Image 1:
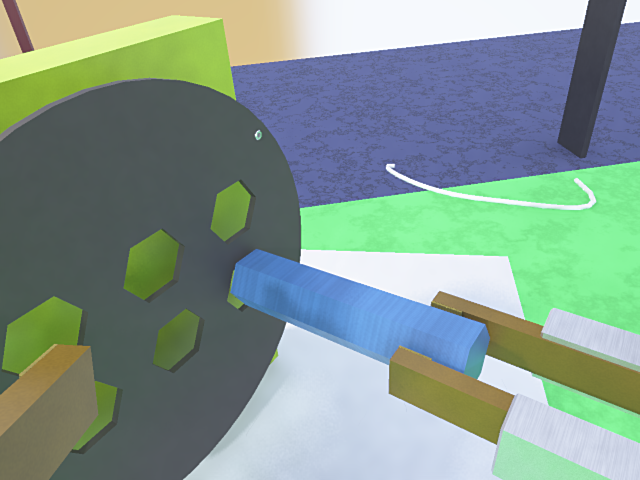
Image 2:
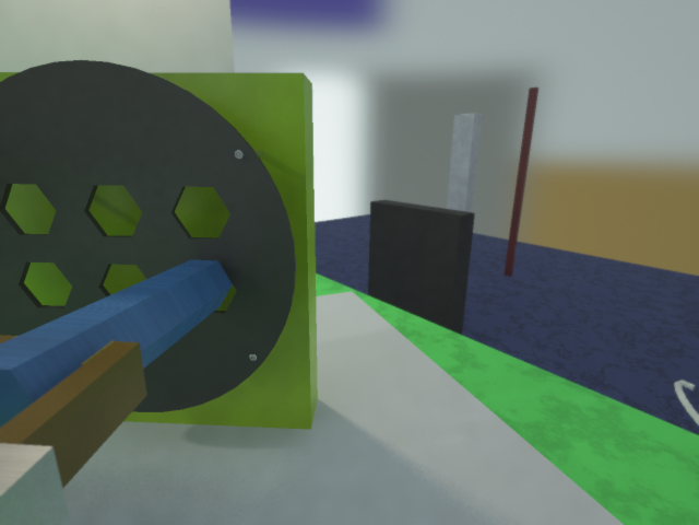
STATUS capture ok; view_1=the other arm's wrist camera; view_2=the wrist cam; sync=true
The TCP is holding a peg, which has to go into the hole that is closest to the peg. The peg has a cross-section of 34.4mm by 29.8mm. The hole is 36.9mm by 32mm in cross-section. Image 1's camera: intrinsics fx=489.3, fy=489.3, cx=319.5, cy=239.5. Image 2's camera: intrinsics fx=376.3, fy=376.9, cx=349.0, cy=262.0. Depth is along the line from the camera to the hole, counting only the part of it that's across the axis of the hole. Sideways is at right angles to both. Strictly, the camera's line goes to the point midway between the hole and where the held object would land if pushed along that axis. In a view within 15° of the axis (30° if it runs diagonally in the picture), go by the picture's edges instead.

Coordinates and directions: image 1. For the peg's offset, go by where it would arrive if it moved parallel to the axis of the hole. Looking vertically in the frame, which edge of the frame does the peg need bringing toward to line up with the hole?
The bottom edge
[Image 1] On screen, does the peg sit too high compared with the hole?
Yes
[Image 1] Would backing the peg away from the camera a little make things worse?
No
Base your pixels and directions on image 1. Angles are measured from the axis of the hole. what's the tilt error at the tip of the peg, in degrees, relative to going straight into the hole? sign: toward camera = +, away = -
-4°
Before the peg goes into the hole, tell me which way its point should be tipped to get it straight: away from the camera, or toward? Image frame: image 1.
Toward
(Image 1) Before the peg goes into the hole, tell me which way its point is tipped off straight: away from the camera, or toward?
Away
